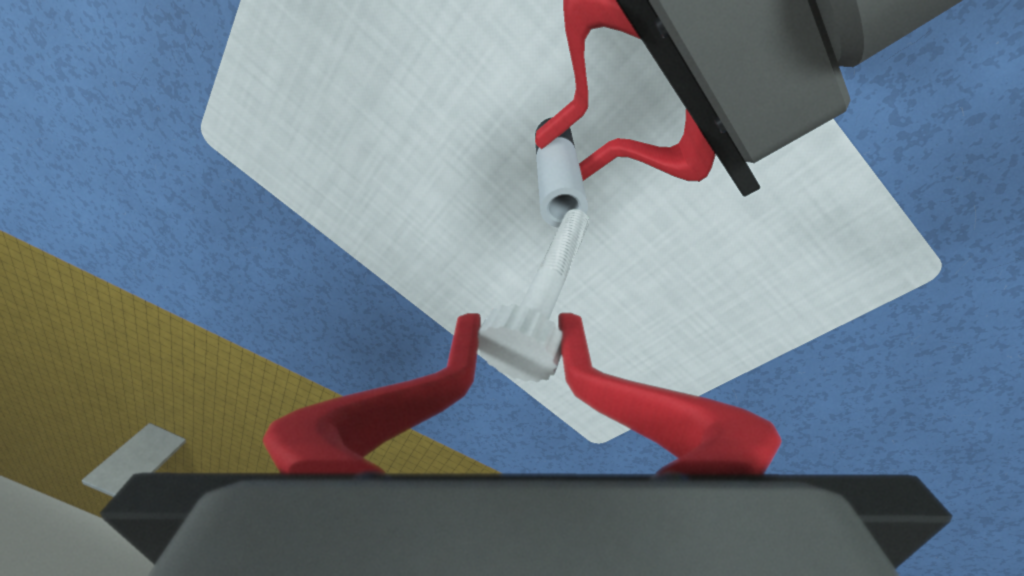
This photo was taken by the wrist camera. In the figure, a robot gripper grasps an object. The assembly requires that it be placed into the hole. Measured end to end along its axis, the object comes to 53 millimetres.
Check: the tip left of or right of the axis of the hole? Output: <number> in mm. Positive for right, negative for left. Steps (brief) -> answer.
Tip at (577, 219), hole at (564, 208)
Gap along the axis ≈ 1.6 mm
Pushed straight in, it lands at (576, 216)
Its miss has a component of 10.9 px right
Scale that way ≈ 3.28 px/mm
Offset = 10.9 / 3.28 = 3.3 mm
Answer: +3.3
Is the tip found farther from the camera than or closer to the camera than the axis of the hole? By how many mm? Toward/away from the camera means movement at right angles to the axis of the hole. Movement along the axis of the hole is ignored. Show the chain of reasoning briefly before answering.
Tip at (577, 219), hole at (564, 208)
Gap along the axis ≈ 1.6 mm
Pushed straight in, it lands at (576, 216)
Its miss has a component of 10.2 px farther from the camera
Scale that way ≈ 2.67 px/mm
Offset = 10.2 / 2.67 = 3.8 mm
Answer: 3.8 mm farther
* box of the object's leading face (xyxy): [565, 209, 589, 229]
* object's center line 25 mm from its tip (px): (552, 272)
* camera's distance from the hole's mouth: 12.3 cm
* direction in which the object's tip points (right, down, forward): [0.36, -0.67, 0.65]
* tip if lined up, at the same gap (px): (564, 211)
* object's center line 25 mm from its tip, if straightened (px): (587, 275)
